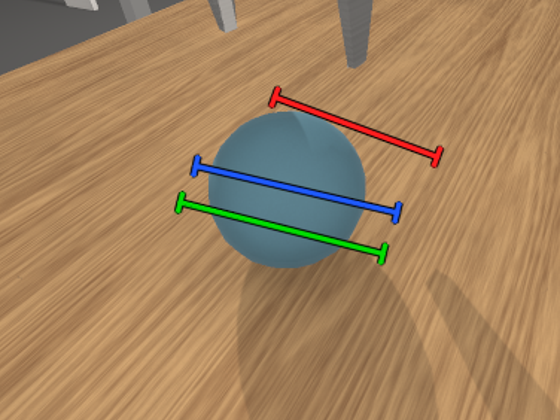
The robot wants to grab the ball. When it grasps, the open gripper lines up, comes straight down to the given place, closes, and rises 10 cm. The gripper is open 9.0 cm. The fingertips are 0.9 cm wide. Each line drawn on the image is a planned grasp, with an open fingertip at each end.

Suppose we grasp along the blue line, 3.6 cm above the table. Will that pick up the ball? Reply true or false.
true
